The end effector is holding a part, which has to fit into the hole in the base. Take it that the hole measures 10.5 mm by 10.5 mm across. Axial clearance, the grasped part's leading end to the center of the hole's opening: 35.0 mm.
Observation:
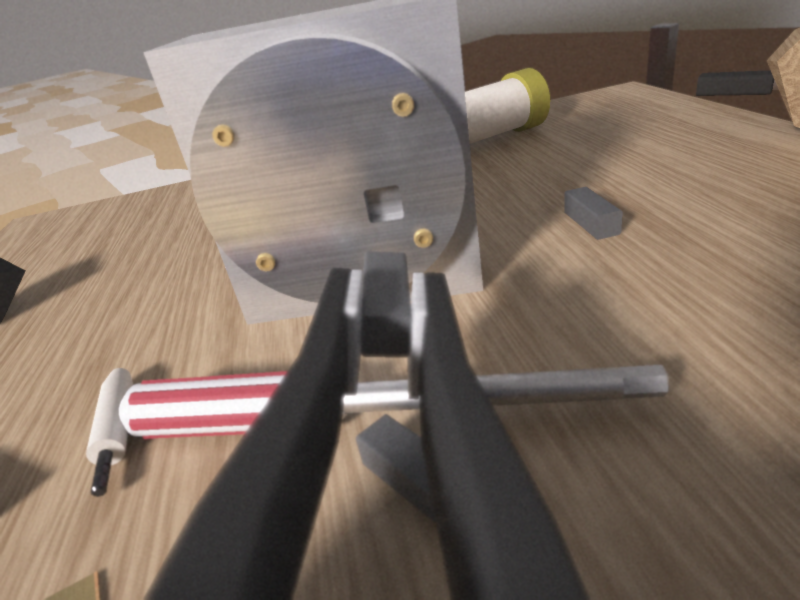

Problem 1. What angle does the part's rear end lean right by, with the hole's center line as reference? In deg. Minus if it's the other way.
1.4
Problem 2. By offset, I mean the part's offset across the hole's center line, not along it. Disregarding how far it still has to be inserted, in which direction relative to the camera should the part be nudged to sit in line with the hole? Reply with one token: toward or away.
toward
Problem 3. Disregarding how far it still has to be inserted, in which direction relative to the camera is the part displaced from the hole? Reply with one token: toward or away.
away
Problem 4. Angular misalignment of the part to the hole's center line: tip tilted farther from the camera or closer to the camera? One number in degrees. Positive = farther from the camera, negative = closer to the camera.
-0.2
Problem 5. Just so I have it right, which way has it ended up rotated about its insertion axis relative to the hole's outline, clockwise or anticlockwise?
Clockwise
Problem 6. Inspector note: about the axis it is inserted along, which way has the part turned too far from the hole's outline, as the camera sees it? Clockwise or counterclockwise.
clockwise
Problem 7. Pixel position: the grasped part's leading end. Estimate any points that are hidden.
(384, 270)
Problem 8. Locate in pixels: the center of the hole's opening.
(383, 204)
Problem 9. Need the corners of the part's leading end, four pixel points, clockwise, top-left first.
(364, 251), (406, 252), (404, 288), (363, 287)
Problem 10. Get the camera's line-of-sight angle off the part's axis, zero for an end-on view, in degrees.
28.8
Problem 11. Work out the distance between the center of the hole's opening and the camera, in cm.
16.2 cm
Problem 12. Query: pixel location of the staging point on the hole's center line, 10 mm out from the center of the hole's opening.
(383, 217)
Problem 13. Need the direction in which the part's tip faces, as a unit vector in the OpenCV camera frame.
[-0.03, -0.54, 0.84]
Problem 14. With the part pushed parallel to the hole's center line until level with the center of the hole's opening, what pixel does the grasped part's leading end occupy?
(386, 214)
